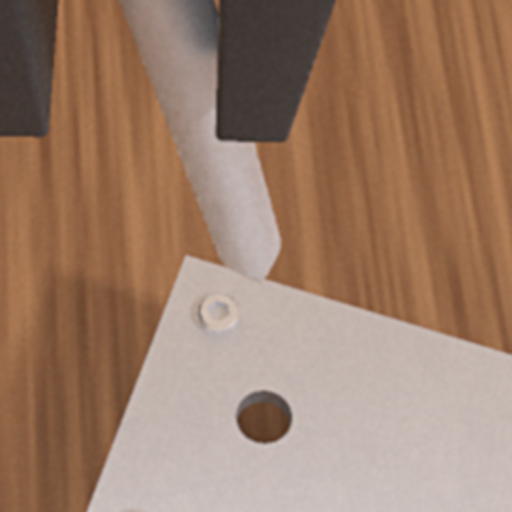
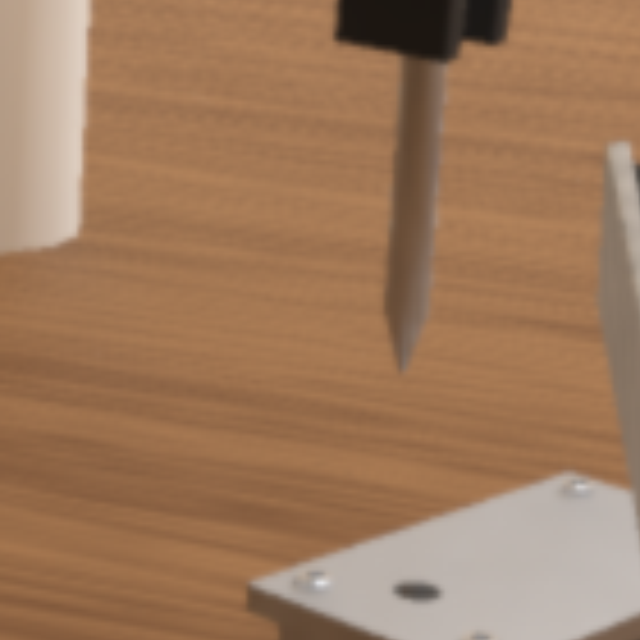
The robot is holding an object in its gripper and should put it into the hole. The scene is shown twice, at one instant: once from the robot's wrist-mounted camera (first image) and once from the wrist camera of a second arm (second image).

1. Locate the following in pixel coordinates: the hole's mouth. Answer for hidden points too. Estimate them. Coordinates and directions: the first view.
(264, 417)
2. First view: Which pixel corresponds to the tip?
(259, 278)
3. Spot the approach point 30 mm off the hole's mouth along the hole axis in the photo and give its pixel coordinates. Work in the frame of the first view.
(279, 291)
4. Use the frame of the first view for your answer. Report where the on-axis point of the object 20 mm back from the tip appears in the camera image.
(227, 179)
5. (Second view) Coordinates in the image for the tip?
(402, 371)
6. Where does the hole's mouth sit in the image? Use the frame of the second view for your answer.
(417, 591)
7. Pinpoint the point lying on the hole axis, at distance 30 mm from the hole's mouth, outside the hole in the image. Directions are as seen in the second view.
(432, 339)
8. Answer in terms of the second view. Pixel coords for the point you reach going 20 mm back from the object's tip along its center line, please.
(413, 209)
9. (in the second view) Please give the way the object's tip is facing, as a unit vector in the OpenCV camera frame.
[-0.05, 0.94, 0.32]
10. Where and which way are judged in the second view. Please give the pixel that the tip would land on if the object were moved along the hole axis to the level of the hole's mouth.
(389, 590)
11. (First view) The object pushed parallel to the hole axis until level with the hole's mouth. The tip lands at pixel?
(249, 389)
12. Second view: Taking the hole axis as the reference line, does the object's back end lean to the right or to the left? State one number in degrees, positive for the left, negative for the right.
-0.6
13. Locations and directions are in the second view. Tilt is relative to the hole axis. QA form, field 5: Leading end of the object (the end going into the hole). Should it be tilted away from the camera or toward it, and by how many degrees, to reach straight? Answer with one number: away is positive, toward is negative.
-10.0°
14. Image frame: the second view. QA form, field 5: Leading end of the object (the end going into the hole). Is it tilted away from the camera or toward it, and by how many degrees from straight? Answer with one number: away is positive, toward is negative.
10.0°
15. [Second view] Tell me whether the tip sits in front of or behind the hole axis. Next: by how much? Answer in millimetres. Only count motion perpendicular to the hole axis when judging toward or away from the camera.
0 mm
